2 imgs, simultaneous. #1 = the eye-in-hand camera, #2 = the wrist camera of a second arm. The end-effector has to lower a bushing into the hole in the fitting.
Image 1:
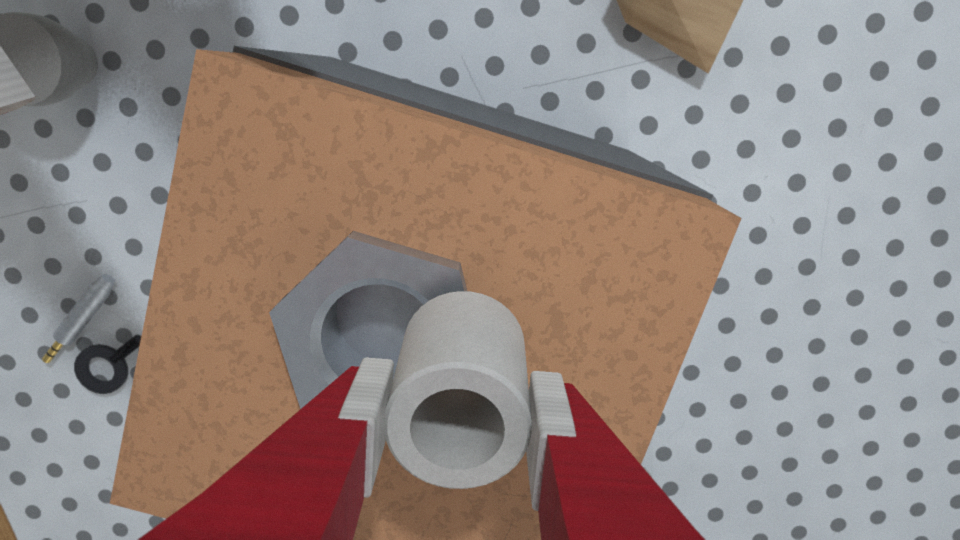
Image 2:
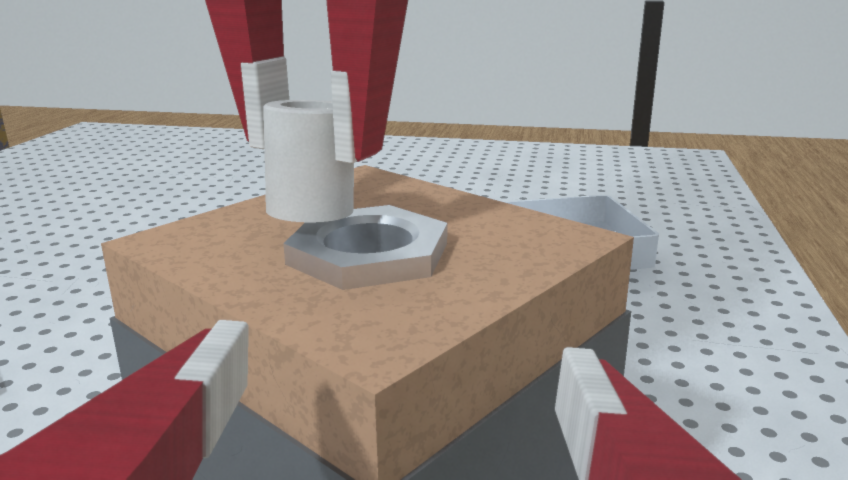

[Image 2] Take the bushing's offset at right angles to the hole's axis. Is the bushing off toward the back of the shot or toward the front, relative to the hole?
Toward the back

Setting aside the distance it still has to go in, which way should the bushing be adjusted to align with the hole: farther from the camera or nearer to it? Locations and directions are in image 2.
Nearer

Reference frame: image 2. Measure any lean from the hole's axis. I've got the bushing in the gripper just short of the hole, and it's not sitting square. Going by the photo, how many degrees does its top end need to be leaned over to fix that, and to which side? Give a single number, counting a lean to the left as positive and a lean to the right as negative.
4°

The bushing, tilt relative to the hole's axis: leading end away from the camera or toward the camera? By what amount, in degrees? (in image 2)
5° toward

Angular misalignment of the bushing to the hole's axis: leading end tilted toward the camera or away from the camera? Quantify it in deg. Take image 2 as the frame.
5° toward

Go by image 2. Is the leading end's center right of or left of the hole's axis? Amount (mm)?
16 mm left

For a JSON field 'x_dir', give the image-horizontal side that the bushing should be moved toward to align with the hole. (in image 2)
right
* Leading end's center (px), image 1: (464, 347)
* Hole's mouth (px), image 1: (378, 343)
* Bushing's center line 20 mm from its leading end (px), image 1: (460, 396)
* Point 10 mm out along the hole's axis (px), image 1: (371, 361)
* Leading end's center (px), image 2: (310, 210)
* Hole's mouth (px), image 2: (368, 232)
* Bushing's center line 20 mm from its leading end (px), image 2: (309, 143)
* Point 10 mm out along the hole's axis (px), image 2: (366, 200)
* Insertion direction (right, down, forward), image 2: [0.01, 0.92, 0.38]
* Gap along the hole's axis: 4 mm
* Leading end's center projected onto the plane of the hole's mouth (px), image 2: (311, 224)
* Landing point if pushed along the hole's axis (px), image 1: (464, 339)

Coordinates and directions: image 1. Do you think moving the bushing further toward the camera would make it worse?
Yes

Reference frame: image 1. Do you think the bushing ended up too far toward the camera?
Yes
